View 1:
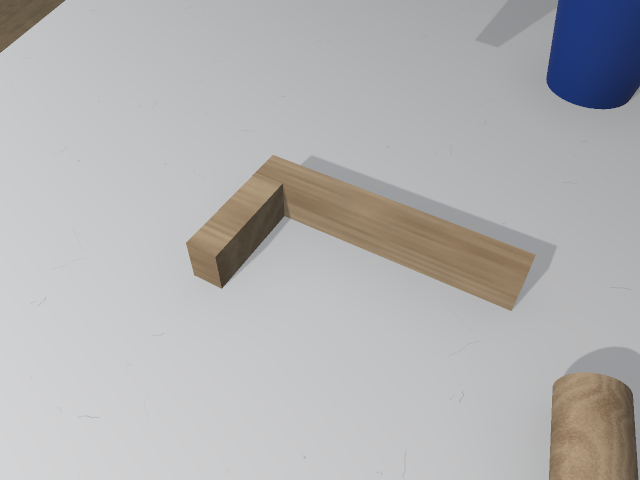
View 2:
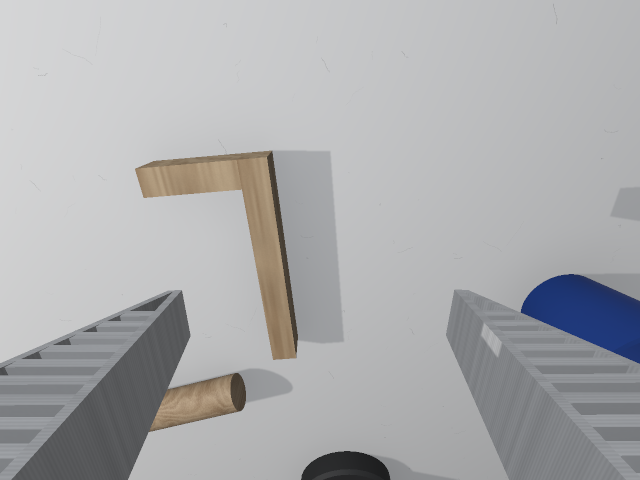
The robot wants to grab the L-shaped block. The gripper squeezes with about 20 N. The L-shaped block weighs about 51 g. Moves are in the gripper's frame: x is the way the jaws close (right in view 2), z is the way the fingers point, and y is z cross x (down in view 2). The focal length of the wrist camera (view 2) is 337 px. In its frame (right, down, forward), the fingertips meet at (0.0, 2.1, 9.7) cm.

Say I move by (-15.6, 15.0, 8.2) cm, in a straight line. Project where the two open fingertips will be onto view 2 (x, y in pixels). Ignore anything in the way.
(36, 422) and (147, 422)

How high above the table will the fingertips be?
5.2 cm

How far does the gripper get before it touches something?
All the way

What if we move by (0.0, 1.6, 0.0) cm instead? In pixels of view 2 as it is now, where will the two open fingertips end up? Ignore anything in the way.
(194, 356) and (442, 355)

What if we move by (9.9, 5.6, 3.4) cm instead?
(454, 370) and (623, 370)

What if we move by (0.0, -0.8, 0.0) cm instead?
(182, 291) and (454, 290)

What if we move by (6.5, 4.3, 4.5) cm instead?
(376, 332) and (540, 331)

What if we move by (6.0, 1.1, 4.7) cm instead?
(370, 268) and (547, 268)

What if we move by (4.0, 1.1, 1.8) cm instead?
(325, 308) and (542, 307)

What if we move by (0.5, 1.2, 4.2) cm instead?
(238, 277) and (420, 276)
